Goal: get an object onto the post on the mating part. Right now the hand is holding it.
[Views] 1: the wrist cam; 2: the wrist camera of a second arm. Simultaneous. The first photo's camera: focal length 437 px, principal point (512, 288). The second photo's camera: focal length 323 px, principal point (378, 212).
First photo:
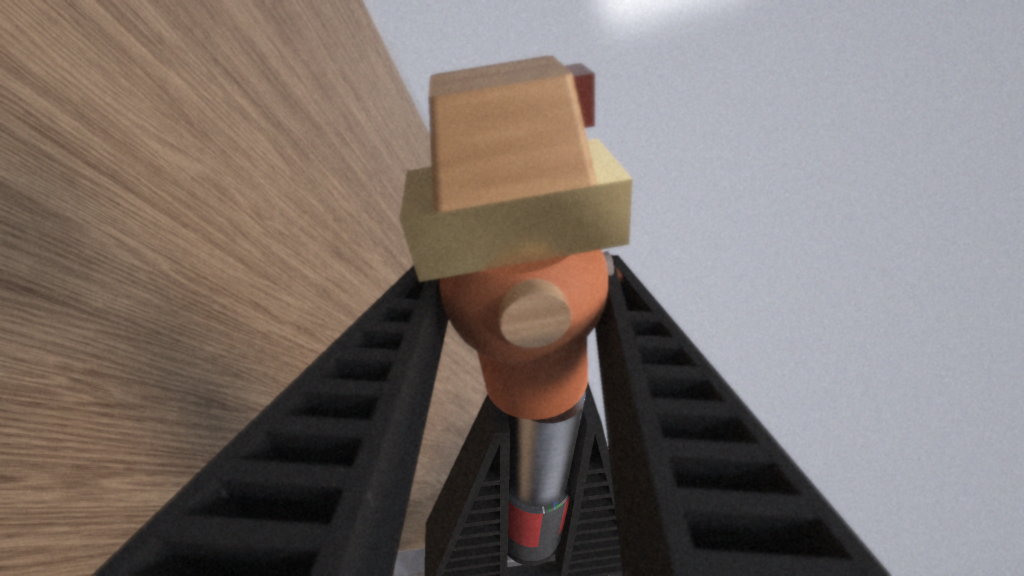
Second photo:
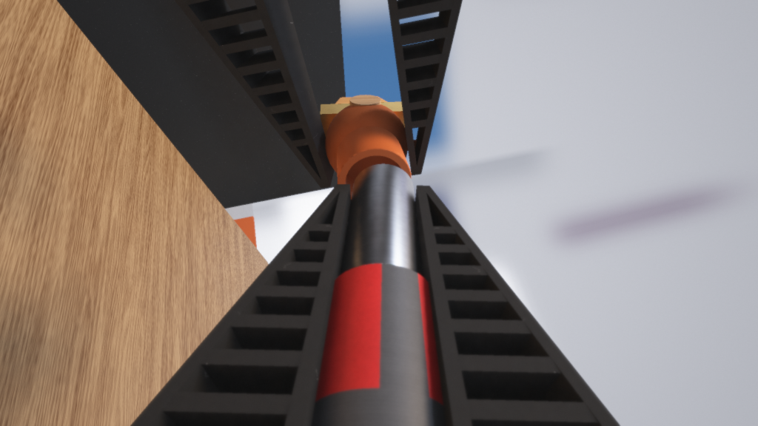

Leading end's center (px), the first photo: (536, 376)
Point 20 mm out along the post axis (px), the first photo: (552, 338)
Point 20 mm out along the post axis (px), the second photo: (383, 162)

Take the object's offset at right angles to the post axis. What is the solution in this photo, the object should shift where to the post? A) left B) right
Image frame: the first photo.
B
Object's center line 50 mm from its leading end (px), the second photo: (363, 129)
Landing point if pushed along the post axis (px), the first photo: (534, 389)
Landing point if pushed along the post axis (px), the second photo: (374, 191)
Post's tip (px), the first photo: (546, 389)
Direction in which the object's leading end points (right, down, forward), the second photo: [0.12, 0.60, -0.79]
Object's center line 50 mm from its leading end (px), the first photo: (513, 209)
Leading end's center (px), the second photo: (375, 182)
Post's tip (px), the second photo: (383, 190)

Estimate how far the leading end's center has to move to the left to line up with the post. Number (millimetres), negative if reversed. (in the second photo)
-3

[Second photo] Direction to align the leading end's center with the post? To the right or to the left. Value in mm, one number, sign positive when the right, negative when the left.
3
